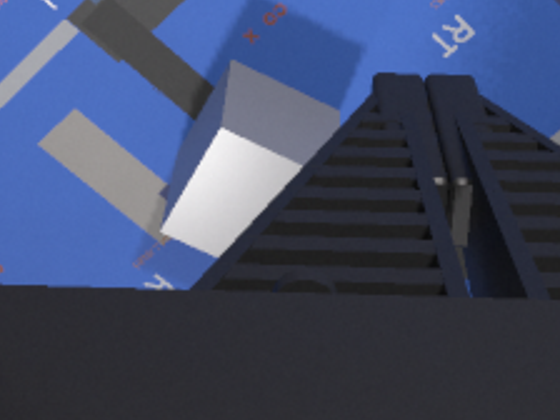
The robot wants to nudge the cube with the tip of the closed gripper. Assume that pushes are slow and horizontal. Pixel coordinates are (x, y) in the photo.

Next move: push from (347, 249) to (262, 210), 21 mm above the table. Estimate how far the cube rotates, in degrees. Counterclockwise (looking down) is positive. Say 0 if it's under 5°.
-37
